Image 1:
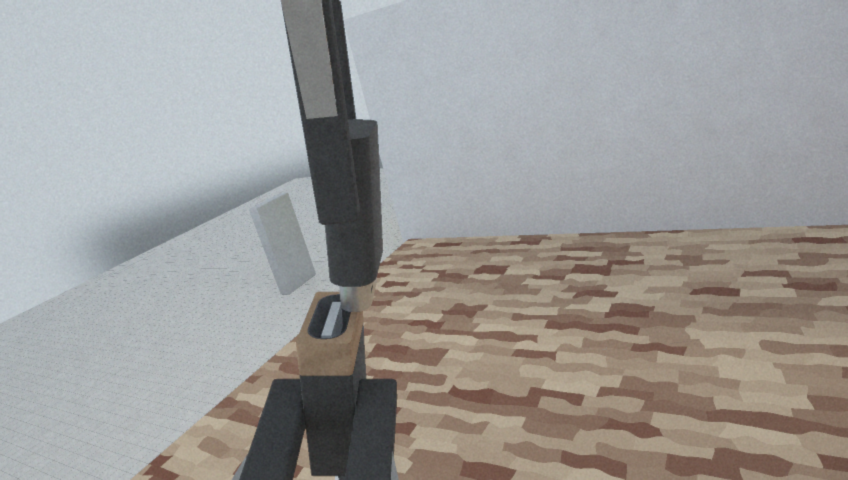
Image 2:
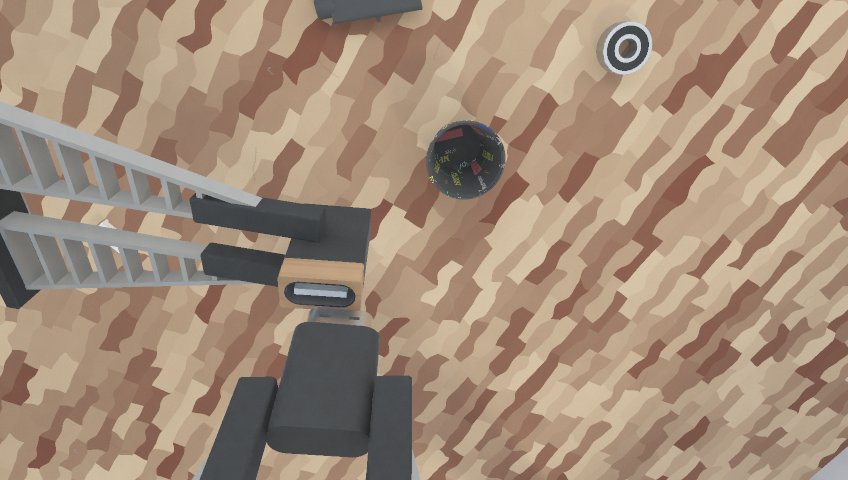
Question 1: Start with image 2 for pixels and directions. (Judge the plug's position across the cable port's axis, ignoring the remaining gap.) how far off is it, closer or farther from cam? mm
farther, 5.5 mm

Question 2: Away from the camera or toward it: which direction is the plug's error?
Away from the camera.

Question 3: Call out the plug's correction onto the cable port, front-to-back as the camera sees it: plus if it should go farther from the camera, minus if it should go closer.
-5.5 mm

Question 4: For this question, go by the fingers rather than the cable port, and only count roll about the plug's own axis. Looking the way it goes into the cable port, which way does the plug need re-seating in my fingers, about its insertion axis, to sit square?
Counterclockwise

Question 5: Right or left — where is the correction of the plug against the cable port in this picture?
Left
